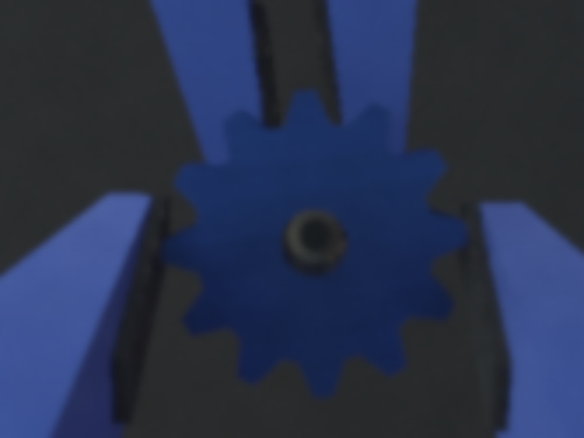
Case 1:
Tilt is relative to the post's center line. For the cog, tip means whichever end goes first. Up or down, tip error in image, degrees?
Up 4°
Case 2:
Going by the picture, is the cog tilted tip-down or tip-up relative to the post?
tip-up
